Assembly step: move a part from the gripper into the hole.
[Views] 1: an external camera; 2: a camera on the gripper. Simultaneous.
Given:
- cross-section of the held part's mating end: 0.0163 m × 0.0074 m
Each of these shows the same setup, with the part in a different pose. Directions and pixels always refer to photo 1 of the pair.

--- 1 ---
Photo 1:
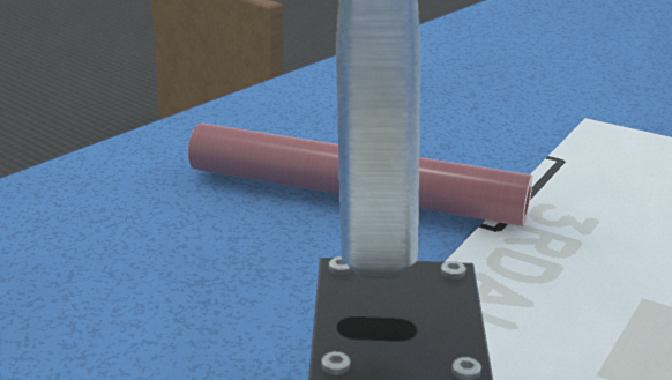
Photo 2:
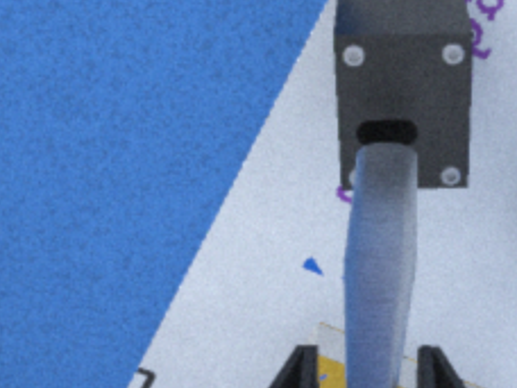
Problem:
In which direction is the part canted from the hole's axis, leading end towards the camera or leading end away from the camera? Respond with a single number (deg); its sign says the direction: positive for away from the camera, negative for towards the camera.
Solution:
0
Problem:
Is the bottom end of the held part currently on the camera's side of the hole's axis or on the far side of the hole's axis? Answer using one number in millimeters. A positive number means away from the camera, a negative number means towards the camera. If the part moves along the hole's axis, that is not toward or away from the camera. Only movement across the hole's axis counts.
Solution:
2.0
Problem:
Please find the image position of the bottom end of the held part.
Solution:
(379, 272)
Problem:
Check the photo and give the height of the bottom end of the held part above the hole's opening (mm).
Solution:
13.2 mm

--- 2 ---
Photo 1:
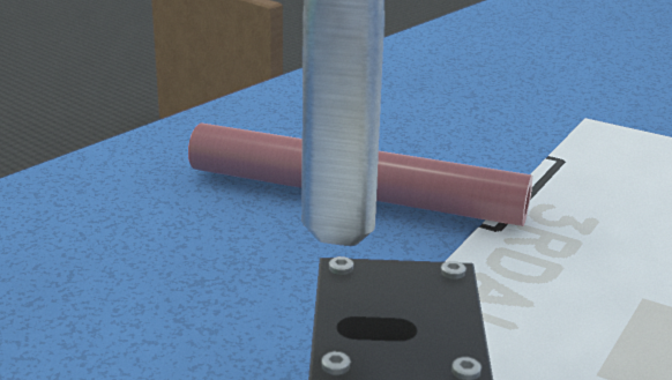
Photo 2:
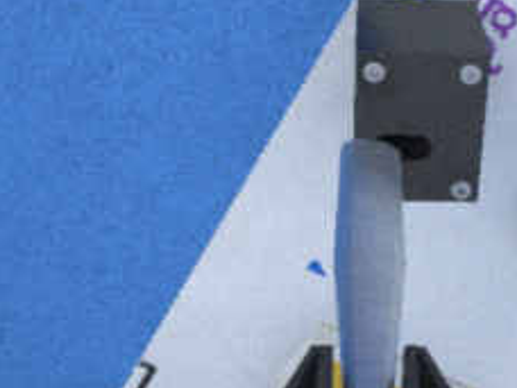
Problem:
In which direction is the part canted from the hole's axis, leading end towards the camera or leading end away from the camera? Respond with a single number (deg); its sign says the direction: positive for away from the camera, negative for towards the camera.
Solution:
0
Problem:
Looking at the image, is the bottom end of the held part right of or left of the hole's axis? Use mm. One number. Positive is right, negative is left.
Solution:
-9.3
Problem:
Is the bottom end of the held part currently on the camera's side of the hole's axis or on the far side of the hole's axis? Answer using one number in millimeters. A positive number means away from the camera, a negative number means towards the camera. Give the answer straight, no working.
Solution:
9.8
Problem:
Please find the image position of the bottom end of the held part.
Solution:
(337, 239)
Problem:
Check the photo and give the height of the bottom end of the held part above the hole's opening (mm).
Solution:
16.5 mm

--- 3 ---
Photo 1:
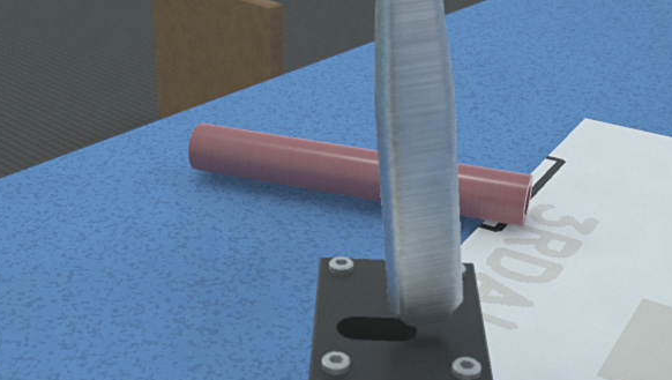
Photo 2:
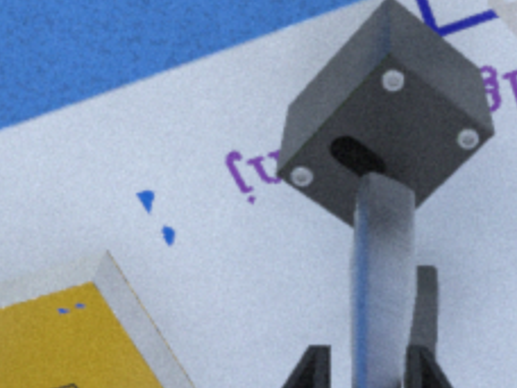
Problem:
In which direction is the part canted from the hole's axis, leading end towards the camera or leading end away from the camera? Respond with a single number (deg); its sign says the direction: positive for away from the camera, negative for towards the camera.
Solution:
-4
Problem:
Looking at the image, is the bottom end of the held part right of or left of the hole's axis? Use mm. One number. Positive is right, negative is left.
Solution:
10.7
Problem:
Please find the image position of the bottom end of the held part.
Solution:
(426, 318)
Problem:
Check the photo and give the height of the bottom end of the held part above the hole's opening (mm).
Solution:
3.1 mm
